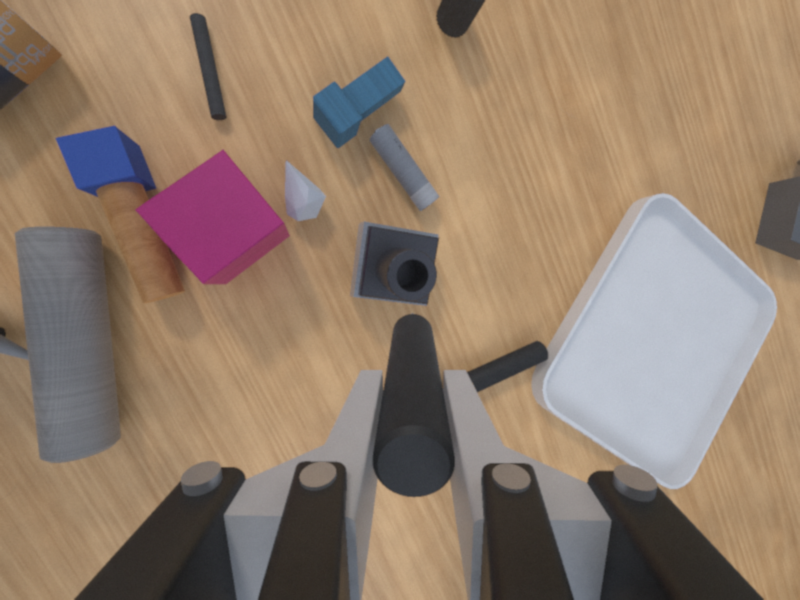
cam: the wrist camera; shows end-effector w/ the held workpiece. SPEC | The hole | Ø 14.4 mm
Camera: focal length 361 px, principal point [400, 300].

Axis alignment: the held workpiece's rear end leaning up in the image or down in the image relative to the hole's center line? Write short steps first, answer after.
Tip at [412, 314]
50 mm back along its center line: [412, 363]
If it were straight, that would be at [457, 352]
The difference has a component of 10.5 px down in the image
At about 3.39 px/mm, that's 10.5 / 3.39 = 3.1 mm
Its rear end leans asin(3.1 / 50) = 4° that way, so its tip points up in the image
Answer: down
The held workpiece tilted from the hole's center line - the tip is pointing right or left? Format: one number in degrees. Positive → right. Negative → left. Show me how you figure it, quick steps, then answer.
Tip at [412, 314]
50 mm back along its center line: [412, 363]
If it were straight, that would be at [457, 352]
The difference has a component of 42.4 px left
At about 3.39 px/mm, that's 42.4 / 3.39 = 12.5 mm
Its rear end leans asin(12.5 / 50) = 14° that way, so its tip points right
Answer: 14
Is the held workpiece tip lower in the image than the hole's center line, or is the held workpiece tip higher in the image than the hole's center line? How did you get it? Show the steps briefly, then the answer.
Tip at [412, 314], hole at [412, 275]
Gap along the axis ≈ 8.6 mm
Pushed straight in, it lands at [407, 310]
Its miss has a component of 34.8 px down in the image
Scale that way ≈ 2.27 px/mm
Offset = 34.8 / 2.27 = 15.3 mm
Answer: lower
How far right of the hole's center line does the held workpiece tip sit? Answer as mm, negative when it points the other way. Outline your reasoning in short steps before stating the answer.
Tip at [412, 314], hole at [412, 275]
Gap along the axis ≈ 8.6 mm
Pushed straight in, it lands at [407, 310]
Its miss has a component of 4.8 px left
Scale that way ≈ 2.23 px/mm
Offset = 4.8 / 2.23 = 2.2 mm
Answer: -2.2
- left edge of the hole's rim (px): [396, 276]
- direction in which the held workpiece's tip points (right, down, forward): [0.03, -0.24, 0.97]
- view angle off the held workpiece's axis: 16 degrees
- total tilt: 15 degrees
